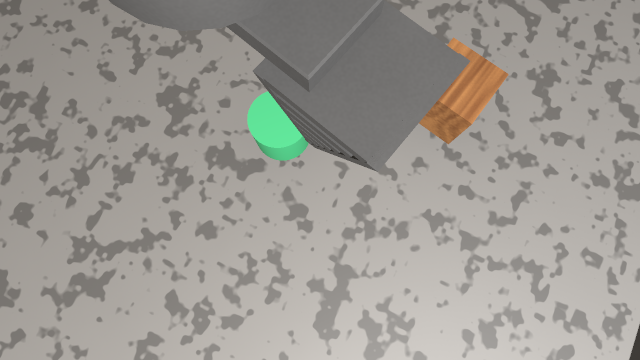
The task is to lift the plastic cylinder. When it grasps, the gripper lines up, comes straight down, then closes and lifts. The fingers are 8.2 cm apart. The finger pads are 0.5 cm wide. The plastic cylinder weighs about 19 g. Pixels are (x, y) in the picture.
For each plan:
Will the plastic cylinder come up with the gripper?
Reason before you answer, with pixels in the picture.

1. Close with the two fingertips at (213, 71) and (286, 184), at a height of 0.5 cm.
Way in: clear.
The fingers overlap it by 2.1 cm from their tips.
They only catch its edge, so the first finger pushes it aside.
Answer: No
